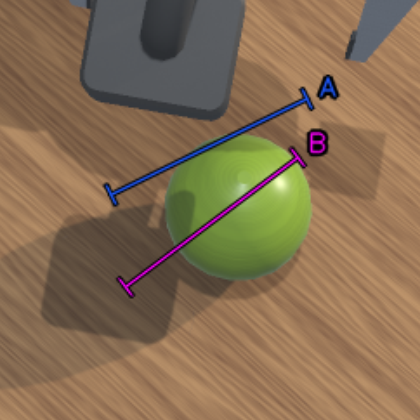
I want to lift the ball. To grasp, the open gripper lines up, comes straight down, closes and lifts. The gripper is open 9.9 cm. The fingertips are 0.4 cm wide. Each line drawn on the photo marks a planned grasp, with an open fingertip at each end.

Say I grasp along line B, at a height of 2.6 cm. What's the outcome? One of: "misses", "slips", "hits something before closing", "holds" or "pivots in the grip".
holds
